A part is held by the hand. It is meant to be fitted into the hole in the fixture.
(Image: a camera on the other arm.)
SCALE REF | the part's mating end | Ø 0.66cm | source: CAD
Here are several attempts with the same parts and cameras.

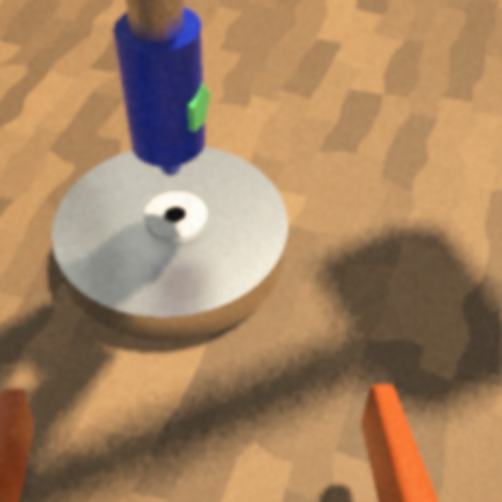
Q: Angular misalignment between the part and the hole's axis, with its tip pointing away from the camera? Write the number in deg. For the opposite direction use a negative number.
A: 0
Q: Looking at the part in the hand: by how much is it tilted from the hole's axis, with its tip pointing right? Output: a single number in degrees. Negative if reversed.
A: 0
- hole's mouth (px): [175, 214]
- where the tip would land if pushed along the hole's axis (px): [175, 214]

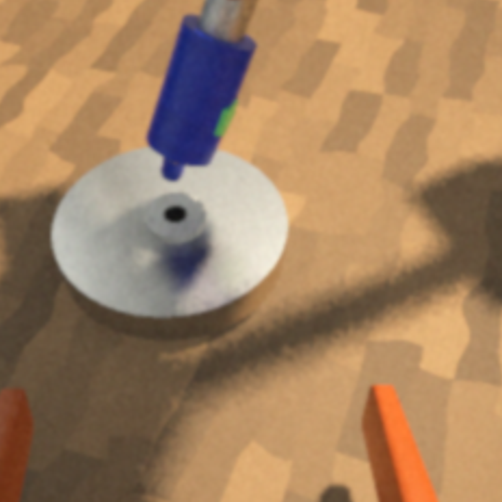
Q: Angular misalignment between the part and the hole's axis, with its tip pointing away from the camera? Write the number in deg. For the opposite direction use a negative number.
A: -13
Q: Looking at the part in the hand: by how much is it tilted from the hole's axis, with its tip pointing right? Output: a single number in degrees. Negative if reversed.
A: -22
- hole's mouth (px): [175, 214]
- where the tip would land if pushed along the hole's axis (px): [172, 204]

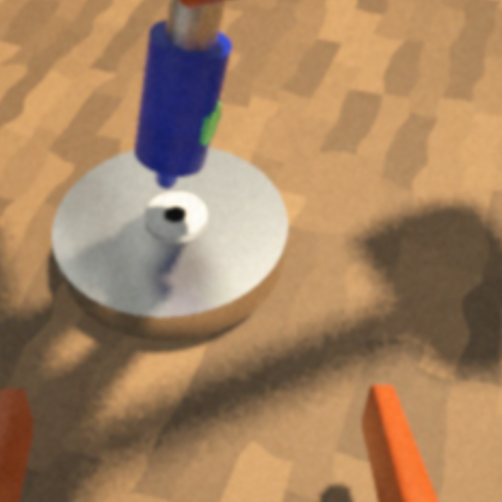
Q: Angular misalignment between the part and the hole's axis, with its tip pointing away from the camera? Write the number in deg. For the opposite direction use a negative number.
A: -6
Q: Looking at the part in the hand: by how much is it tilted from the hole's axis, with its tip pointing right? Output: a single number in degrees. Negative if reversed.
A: -13
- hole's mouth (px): [175, 214]
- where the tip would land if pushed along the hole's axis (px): [168, 214]

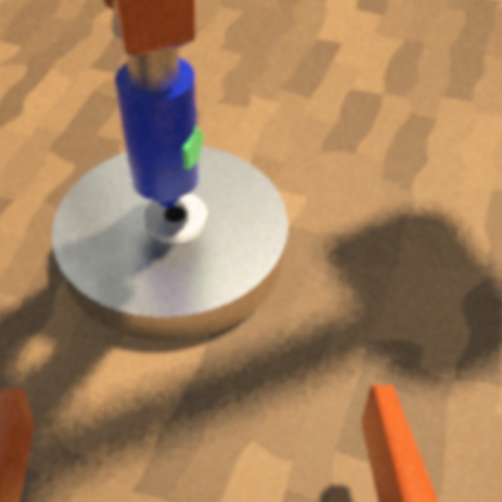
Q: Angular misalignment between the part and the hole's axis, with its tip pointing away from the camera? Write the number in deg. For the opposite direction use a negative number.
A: 0
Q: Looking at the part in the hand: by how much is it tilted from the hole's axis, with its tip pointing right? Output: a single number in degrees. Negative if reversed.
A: 0
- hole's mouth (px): [175, 214]
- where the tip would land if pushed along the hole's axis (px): [168, 206]

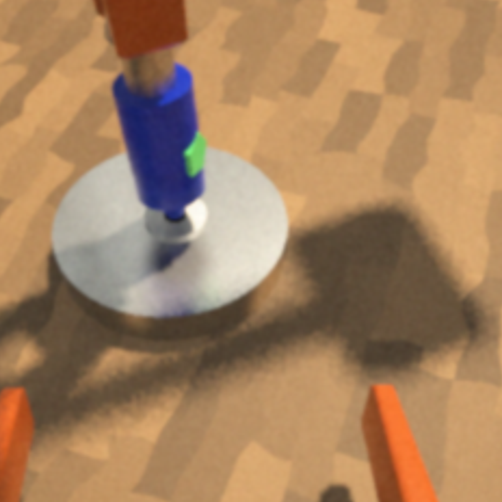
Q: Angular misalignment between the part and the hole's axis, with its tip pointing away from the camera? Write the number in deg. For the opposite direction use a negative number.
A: -3
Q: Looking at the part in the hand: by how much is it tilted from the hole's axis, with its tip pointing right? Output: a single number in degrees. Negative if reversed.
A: 4
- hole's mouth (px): [175, 214]
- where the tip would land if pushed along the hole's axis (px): [176, 219]
